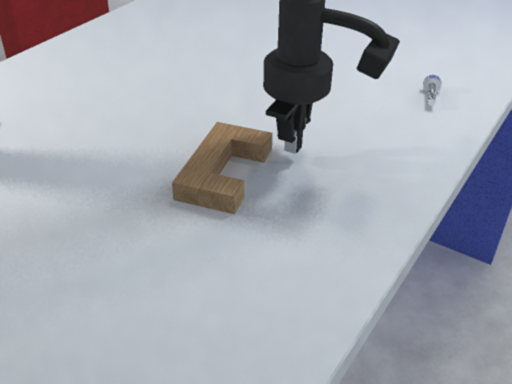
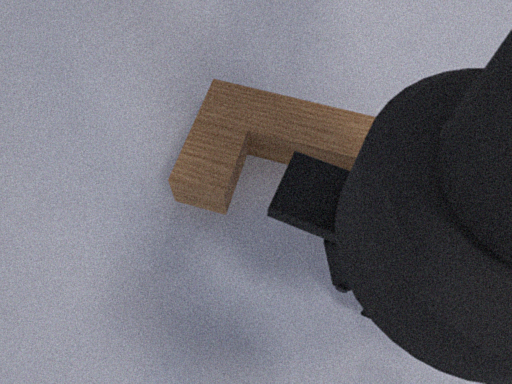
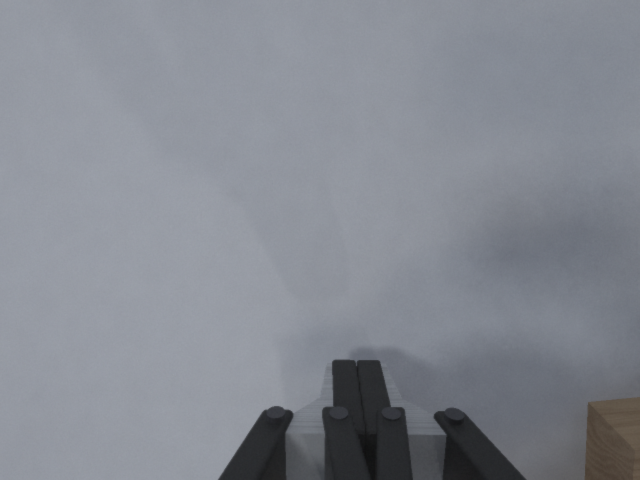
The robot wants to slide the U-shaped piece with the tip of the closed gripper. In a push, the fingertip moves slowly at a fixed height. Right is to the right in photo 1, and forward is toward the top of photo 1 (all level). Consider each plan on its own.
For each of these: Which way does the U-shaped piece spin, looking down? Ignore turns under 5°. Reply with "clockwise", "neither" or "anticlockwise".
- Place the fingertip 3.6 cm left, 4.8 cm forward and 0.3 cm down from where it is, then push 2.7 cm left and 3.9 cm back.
neither
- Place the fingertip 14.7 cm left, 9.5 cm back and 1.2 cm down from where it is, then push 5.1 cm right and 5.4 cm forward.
neither
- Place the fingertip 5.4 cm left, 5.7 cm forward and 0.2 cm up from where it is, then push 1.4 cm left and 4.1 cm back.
neither
